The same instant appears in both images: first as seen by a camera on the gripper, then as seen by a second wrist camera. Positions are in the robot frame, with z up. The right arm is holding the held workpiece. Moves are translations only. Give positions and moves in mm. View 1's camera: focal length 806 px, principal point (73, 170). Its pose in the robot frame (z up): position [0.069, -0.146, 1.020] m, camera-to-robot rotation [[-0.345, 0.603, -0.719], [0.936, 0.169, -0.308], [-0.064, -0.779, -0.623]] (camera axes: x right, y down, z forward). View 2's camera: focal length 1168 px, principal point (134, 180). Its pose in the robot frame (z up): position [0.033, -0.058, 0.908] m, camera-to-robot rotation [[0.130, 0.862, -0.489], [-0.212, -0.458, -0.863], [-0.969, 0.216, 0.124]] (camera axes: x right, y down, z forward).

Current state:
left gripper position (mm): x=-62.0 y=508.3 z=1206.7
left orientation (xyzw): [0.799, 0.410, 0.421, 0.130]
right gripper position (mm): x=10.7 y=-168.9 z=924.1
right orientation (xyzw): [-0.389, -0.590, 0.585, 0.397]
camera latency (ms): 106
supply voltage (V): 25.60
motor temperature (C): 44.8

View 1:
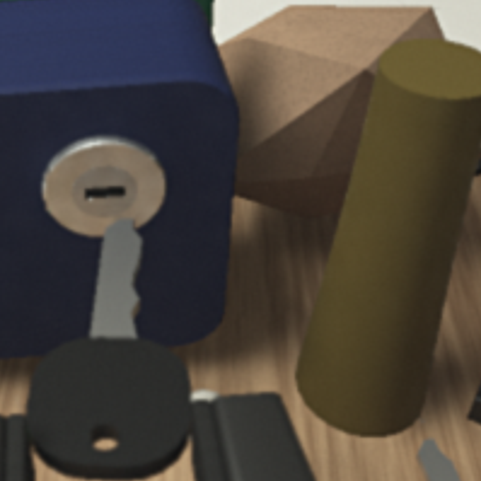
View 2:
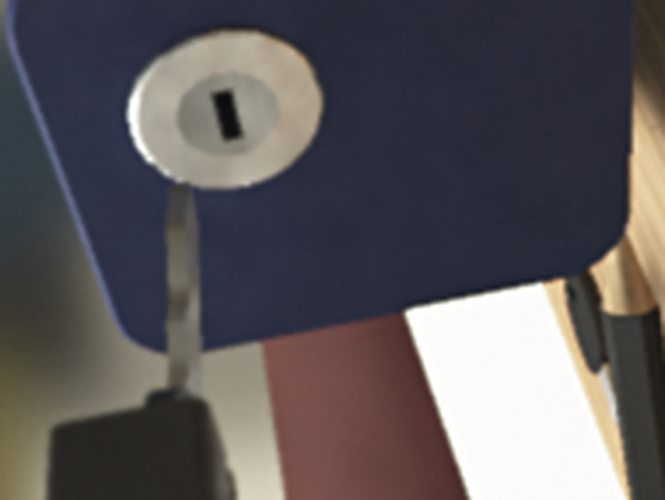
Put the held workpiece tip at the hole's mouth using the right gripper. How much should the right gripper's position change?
x=-14.7 y=-9.6 z=-6.8
